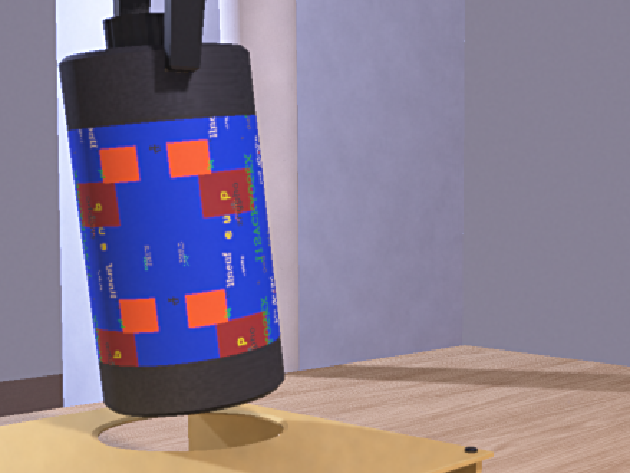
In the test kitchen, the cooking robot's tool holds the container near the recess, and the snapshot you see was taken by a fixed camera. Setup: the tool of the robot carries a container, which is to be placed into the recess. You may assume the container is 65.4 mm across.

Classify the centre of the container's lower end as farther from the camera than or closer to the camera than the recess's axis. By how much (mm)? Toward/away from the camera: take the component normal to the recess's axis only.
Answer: Hard to tell from this view: probably between 6.0 mm closer and 4.0 mm farther. I'd look again from closer, or from another side.
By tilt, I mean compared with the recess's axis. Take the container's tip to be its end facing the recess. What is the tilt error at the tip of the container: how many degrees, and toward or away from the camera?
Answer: 2.7° away from the camera
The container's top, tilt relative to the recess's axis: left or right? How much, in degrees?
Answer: 6.1° left
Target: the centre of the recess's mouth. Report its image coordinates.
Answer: [192, 428]
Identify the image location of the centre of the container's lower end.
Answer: [196, 393]
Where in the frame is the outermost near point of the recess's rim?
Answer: [192, 449]
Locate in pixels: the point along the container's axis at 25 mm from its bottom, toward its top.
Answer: [188, 327]
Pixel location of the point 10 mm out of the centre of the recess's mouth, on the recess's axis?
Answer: [191, 401]
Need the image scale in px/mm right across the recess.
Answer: 2.8
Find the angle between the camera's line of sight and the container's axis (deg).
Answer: 76.9
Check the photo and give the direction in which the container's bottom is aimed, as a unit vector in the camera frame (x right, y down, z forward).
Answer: [0.09, 0.99, 0.14]
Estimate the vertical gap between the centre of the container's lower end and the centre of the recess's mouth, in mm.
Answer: 12.8
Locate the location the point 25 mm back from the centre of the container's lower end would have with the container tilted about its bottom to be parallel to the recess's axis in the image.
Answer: [195, 326]
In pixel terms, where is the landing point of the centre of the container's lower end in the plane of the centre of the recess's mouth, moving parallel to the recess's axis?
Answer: [196, 427]
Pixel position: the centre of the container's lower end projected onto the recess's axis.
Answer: [191, 394]
